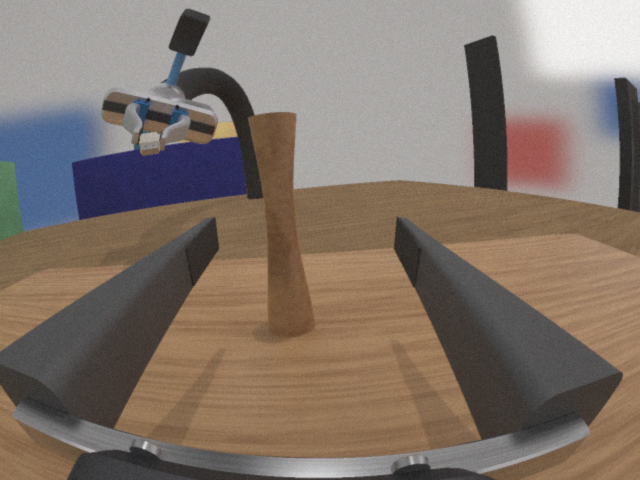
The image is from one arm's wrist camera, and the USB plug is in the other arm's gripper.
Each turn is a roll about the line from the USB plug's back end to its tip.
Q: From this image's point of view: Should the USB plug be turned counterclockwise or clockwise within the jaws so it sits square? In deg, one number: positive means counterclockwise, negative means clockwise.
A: -18.5
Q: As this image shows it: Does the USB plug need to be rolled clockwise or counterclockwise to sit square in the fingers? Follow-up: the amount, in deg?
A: 18.5° clockwise
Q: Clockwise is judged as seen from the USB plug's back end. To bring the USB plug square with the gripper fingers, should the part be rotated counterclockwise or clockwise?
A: counterclockwise
